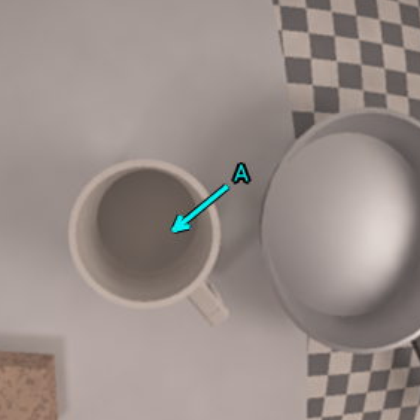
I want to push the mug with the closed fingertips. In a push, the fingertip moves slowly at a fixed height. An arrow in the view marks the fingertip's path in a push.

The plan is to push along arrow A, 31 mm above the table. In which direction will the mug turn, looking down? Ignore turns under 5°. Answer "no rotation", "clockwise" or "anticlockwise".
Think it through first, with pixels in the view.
The push goes from (226, 187) to (174, 229).
In the view, it goes mostly left.
The center of mass is at (152, 232).
The push's line passes below the center of mass.
Pushing left, below the center of mass, turns it clockwise.
Answer: clockwise
